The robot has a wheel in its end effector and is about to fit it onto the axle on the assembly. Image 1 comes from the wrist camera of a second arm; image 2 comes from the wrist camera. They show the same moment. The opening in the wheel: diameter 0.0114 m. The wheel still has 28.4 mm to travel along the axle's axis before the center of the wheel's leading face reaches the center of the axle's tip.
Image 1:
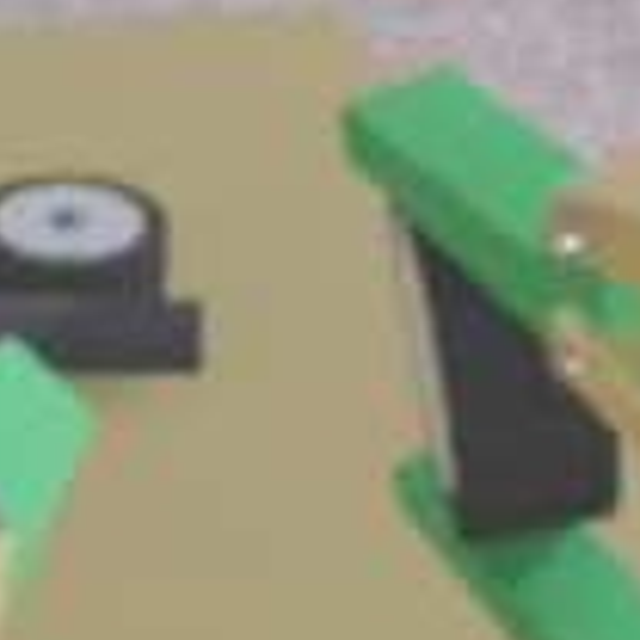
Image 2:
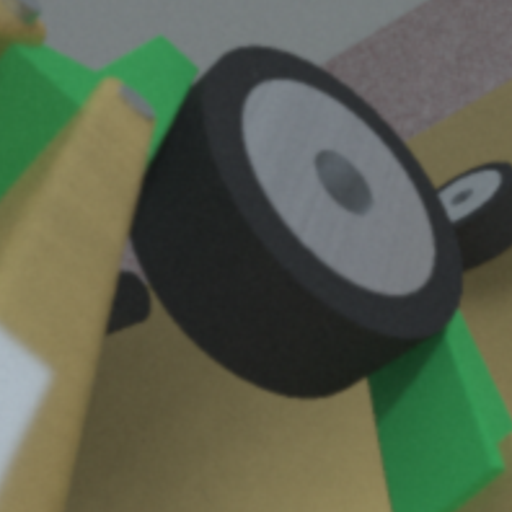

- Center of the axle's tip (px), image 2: (131, 296)

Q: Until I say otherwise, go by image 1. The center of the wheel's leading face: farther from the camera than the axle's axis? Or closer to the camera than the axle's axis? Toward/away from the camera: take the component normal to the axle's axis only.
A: Closer

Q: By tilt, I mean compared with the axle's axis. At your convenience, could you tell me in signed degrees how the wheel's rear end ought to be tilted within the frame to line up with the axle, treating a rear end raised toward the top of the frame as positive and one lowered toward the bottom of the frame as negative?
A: -11.5°

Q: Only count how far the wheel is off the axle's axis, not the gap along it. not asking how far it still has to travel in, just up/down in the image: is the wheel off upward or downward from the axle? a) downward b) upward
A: a

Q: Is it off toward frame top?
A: No
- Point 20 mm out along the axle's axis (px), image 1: (356, 340)
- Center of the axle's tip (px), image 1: (200, 337)
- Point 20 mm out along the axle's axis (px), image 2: (219, 259)
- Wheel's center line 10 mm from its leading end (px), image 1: (499, 340)
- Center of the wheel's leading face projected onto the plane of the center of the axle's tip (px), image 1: (201, 351)
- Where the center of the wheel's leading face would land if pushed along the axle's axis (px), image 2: (126, 306)

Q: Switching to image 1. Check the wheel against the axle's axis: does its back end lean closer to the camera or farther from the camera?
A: Closer

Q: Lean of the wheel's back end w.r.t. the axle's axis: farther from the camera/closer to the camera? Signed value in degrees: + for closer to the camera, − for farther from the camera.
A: 7.4
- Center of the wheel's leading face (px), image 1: (423, 354)
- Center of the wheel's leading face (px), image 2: (256, 253)
